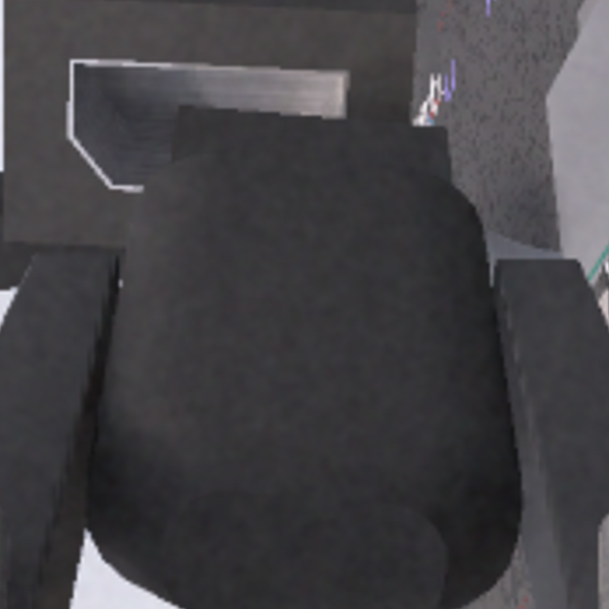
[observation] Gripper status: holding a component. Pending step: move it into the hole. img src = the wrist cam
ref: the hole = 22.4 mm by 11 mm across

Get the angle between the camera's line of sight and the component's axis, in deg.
25 deg
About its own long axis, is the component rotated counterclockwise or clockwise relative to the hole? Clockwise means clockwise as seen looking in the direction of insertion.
Clockwise
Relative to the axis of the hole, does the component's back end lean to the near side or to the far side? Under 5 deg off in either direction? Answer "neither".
neither
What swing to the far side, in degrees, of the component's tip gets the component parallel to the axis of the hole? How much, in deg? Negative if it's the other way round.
0
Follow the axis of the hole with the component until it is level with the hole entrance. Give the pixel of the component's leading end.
(307, 139)
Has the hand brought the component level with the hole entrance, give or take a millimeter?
No
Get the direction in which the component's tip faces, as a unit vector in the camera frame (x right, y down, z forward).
[0.01, -0.36, 0.93]
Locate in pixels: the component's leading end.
(307, 171)
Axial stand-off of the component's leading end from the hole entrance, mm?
6.3 mm
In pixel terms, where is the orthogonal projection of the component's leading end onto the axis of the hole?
(203, 162)
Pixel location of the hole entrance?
(206, 130)
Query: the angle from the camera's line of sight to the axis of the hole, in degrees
24 deg
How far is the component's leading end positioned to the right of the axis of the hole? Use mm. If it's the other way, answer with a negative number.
8.5
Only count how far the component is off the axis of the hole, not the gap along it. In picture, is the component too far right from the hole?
Yes
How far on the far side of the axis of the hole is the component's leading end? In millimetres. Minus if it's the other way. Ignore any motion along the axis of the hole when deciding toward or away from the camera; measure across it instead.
0.3
